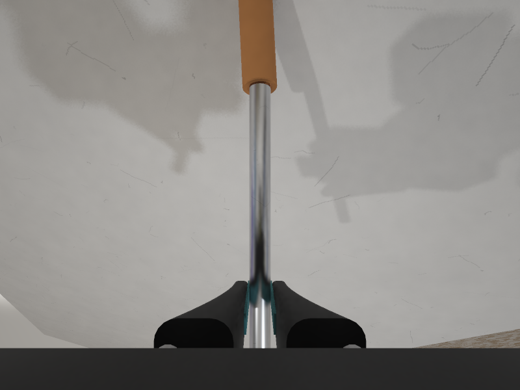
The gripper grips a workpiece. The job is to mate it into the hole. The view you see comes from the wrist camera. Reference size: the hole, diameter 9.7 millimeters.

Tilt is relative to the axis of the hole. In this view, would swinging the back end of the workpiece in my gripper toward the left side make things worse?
Yes
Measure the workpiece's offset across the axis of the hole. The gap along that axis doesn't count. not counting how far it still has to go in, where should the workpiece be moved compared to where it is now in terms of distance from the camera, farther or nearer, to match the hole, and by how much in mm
farther, 6 mm
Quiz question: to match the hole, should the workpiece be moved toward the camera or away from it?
Away from it
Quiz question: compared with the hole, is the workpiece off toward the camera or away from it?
Toward it
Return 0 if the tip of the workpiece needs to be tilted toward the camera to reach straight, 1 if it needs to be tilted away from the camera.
1
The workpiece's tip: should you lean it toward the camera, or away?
away
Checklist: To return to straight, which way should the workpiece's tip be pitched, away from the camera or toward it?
The tip should be pitched 2° away from the camera.
